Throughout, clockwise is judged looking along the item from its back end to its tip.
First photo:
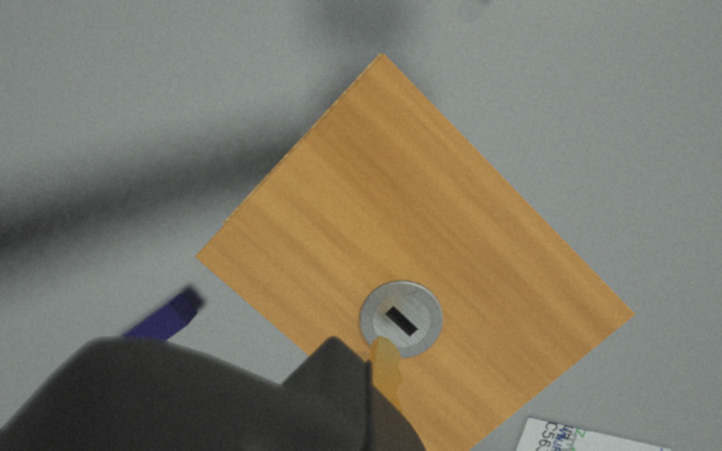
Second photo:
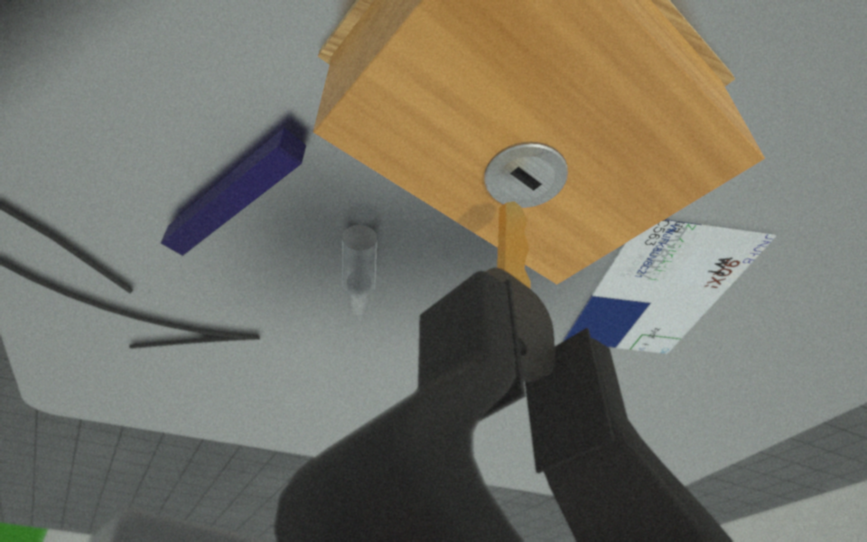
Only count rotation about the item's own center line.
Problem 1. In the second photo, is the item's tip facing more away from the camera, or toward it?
away
